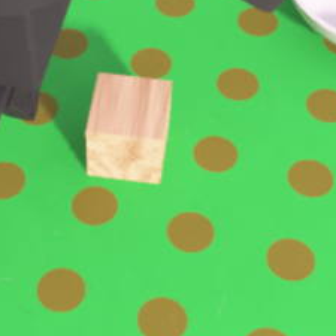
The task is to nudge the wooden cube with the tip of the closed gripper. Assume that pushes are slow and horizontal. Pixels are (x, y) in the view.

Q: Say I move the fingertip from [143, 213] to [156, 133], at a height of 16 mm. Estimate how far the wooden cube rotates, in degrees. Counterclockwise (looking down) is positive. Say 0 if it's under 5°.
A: 51
